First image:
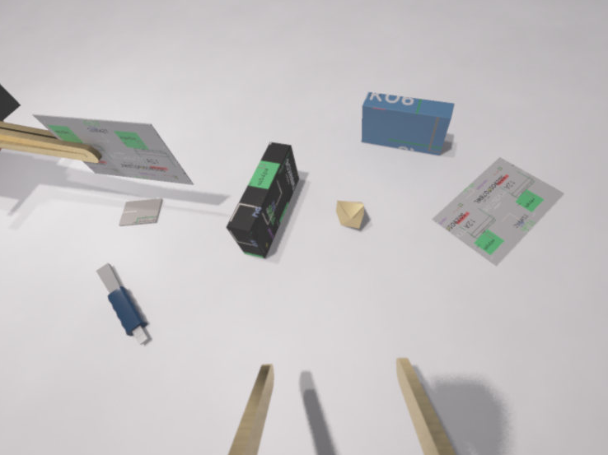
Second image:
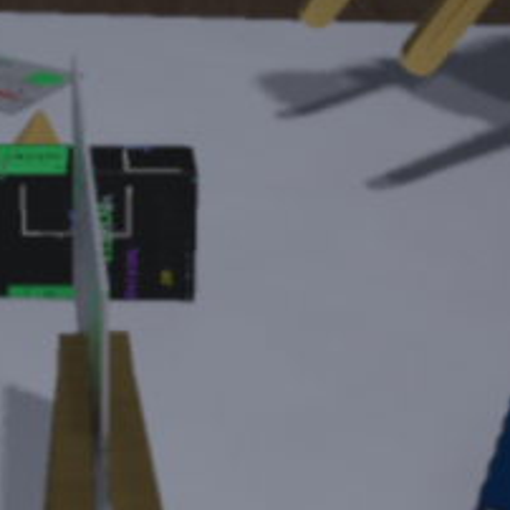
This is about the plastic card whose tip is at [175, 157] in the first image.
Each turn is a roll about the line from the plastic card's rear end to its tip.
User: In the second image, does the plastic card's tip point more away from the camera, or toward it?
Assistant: Away

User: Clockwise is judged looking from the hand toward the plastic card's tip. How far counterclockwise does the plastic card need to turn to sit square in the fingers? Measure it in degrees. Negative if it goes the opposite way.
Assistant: +3

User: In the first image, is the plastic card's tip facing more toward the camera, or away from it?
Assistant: Toward

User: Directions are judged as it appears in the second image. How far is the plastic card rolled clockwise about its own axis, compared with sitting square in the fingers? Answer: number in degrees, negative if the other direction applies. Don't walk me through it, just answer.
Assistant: +3
